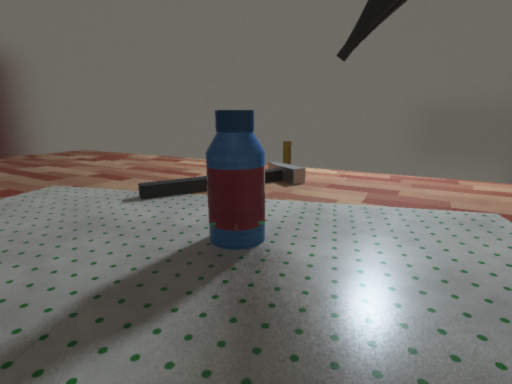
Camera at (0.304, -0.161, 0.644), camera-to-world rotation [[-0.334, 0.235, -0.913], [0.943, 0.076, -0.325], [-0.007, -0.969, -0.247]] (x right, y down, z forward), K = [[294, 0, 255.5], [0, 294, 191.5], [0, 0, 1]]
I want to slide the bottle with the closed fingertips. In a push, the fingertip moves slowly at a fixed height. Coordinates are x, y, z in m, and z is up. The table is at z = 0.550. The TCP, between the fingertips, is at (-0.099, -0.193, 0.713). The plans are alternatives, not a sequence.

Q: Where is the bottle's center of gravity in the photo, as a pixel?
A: (236, 185)

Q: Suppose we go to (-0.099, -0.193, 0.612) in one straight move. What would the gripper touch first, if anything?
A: Nothing

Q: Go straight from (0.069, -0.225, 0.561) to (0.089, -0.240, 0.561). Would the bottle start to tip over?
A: No.

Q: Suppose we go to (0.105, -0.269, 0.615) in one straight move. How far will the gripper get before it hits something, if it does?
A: About 0.207 m

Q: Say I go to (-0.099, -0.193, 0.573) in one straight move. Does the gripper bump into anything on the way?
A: No
